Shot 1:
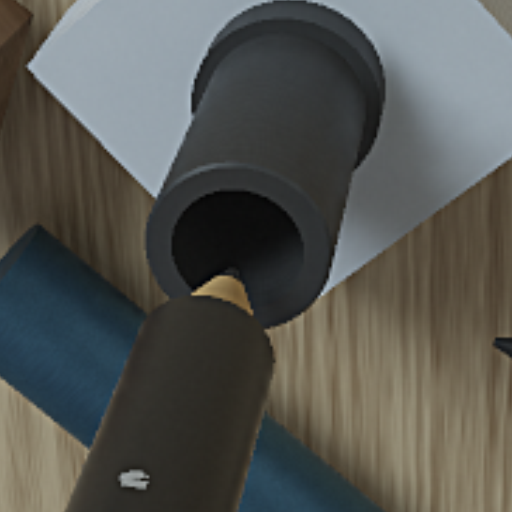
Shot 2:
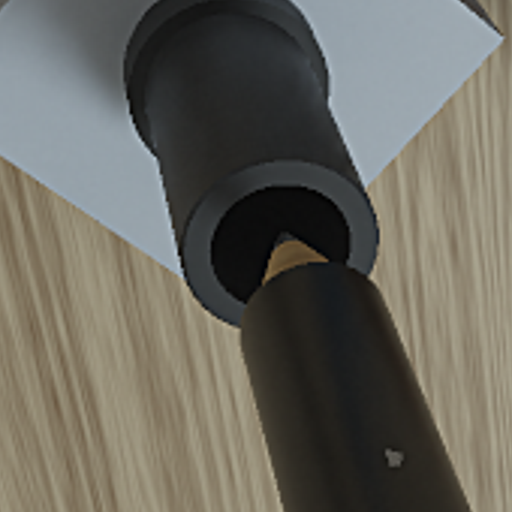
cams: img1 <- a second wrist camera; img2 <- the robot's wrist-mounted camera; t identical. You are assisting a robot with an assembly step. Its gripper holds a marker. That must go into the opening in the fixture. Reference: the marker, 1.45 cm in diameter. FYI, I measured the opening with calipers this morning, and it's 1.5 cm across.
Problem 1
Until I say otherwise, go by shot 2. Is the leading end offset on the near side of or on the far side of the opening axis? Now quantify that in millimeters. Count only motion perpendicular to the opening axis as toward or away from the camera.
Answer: 2.0 mm to the near side
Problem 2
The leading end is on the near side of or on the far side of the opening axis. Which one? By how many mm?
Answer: 2.0 mm to the near side
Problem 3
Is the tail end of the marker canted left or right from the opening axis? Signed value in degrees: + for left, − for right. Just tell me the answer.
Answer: 0.0
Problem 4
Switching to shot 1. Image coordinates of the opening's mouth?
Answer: (237, 250)
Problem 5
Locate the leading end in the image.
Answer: (232, 273)
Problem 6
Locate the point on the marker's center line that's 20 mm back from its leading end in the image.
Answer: (201, 364)
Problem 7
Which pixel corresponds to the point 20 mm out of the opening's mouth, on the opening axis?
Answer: (207, 338)
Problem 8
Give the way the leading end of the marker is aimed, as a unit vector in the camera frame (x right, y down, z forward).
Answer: [0.24, -0.45, 0.86]
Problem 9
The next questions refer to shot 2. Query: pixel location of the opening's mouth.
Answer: (281, 248)
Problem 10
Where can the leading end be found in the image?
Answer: (284, 238)
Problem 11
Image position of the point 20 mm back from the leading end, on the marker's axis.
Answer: (317, 336)
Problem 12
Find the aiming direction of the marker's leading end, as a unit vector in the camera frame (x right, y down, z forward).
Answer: [-0.24, -0.45, 0.86]
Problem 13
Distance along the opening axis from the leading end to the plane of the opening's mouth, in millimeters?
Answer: 1.8 mm
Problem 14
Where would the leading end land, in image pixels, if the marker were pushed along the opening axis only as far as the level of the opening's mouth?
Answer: (282, 231)
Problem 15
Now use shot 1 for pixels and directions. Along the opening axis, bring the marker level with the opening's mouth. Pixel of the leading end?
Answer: (234, 266)
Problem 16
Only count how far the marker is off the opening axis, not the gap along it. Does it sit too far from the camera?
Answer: Yes.
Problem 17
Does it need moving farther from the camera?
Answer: No.
